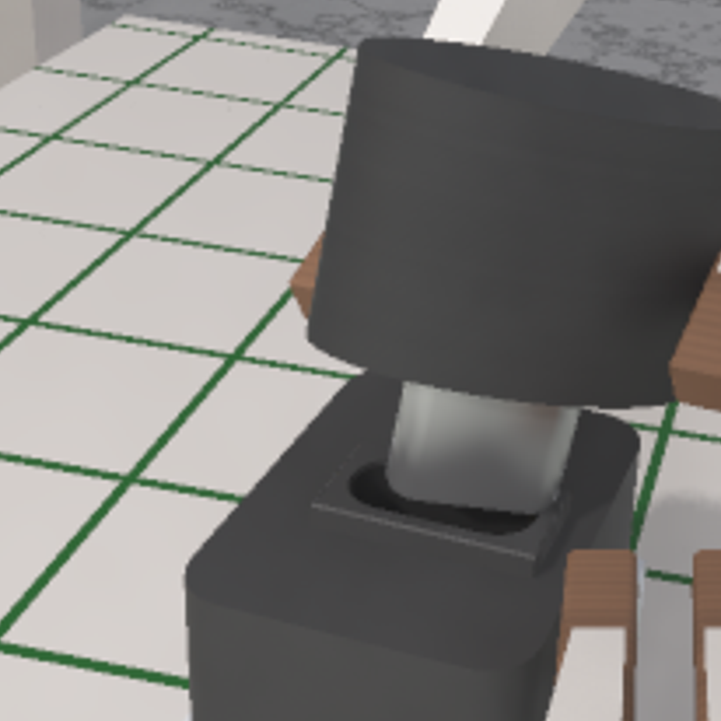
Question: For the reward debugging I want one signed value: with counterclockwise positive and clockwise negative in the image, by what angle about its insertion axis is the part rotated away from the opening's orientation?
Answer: 22°
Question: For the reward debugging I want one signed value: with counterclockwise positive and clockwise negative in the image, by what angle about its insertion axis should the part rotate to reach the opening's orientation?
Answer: -22°
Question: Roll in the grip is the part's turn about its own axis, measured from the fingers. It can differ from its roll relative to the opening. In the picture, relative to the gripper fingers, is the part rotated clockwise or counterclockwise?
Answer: It's rotated counterclockwise.
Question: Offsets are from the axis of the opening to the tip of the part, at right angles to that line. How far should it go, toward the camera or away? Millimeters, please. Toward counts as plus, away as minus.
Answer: -2 mm
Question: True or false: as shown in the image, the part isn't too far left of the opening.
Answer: True
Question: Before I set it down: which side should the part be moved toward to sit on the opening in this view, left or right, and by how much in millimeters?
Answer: Left, 4 millimeters
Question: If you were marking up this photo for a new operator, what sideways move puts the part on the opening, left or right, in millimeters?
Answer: Left, 4 mm
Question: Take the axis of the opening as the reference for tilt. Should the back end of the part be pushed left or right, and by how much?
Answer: Left, 9°
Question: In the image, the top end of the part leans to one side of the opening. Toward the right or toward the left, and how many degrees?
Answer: Toward the right, 9°
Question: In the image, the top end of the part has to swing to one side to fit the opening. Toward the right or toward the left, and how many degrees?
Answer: Toward the left, 9°
